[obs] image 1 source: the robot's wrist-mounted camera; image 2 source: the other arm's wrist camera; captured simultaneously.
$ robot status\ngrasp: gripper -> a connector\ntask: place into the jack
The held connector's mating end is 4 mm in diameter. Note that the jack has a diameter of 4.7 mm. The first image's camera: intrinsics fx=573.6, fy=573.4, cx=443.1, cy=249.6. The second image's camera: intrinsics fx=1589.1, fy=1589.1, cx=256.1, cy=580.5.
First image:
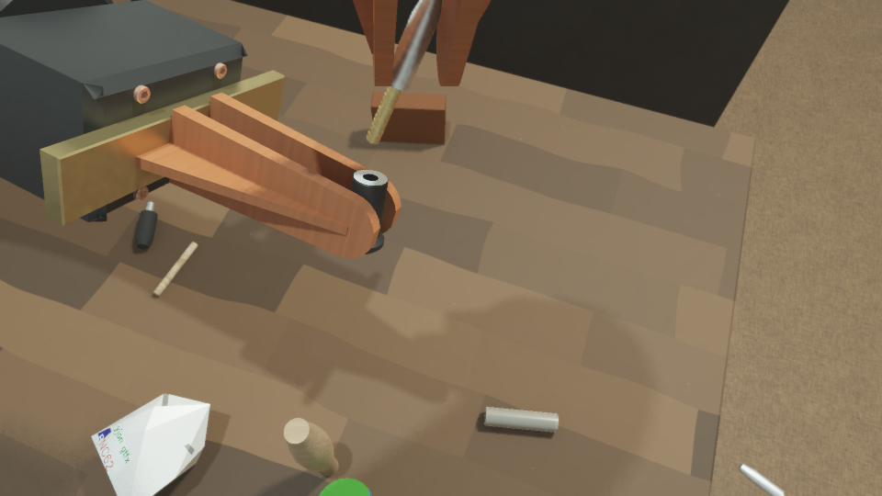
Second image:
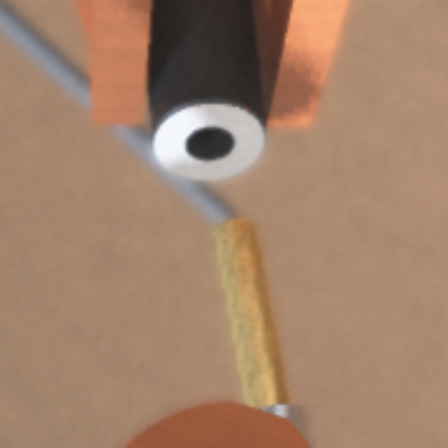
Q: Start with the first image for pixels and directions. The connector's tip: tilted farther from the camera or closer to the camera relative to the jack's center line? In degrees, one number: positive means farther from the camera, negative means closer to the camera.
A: -1

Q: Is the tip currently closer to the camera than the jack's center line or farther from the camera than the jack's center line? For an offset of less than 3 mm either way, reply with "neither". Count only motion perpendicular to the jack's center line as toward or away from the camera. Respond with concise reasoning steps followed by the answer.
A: The first image: tip at (371, 141), jack at (370, 177)
The second image: tip at (233, 224), jack at (209, 143)
Let g be the gap along the axis, d the offset away from the first image's camera, and s the offset to the right in the first image
s ≈ -1.0 mm
In the first image it looks 10.2 mm out along the axis: 0.9 g + 0.44 d = 10.2
In the second image it looks 1.4 mm across the axis (right is positive): 0.97 d + 0.25 s = 1.4
Solving: g = 10.5 mm, d = 1.7 mm
Answer: neither
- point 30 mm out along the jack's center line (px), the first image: (384, 77)
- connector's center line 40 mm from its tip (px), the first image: (429, 6)
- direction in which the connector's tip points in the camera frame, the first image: [-0.43, 0.78, 0.45]
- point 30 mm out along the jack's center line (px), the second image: (236, 426)
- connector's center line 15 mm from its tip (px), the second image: (264, 386)
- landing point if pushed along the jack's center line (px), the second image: (223, 131)
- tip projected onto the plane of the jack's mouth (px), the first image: (367, 174)

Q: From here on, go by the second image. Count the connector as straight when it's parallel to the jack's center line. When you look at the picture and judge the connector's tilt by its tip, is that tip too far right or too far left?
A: The tip is too far left.

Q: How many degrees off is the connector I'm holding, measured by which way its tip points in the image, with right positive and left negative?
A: -5°
